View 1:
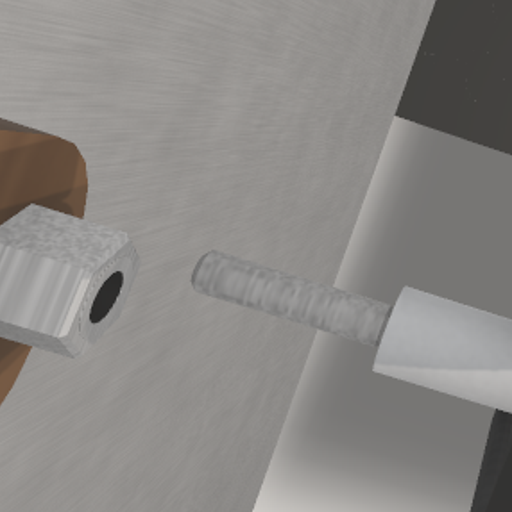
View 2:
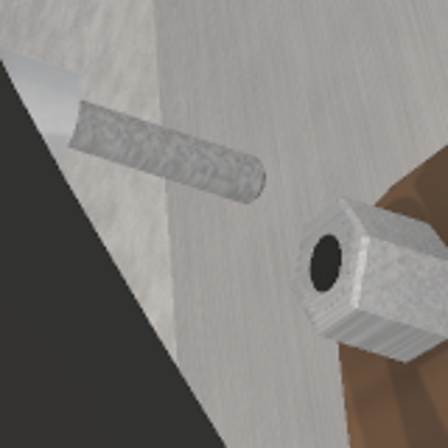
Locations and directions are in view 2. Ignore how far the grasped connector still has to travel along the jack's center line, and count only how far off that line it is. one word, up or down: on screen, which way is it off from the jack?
up
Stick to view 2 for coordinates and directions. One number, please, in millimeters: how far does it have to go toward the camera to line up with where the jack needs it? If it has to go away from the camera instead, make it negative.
+6 mm
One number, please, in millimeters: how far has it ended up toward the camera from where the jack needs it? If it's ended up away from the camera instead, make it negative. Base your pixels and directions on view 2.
-6 mm
